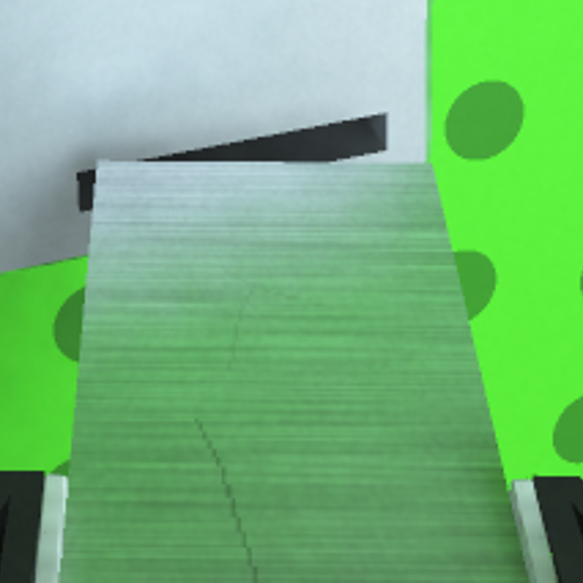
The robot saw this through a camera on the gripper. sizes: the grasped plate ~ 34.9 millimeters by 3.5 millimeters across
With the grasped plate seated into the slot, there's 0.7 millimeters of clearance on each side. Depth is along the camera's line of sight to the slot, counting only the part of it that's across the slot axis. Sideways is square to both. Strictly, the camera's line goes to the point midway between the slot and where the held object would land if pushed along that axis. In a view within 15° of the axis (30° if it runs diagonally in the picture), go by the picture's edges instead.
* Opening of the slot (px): [237, 161]
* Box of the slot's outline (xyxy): [76, 112, 387, 212]
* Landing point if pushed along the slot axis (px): [238, 125]
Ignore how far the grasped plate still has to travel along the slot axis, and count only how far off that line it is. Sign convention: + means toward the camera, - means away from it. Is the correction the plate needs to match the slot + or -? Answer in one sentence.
The correction is -.
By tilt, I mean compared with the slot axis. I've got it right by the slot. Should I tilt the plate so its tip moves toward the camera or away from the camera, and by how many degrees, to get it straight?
Tip away from the camera, 2°
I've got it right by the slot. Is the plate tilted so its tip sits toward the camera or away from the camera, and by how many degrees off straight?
Tip toward the camera, 2°
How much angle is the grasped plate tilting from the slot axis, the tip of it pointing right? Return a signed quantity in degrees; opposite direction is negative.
18
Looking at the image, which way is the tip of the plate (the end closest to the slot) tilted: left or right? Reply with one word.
right
